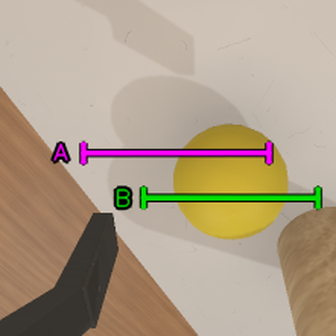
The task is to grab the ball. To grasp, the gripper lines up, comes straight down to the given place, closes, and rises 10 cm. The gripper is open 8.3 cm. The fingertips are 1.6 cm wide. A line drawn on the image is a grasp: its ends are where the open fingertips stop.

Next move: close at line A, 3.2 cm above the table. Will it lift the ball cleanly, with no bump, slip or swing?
No.
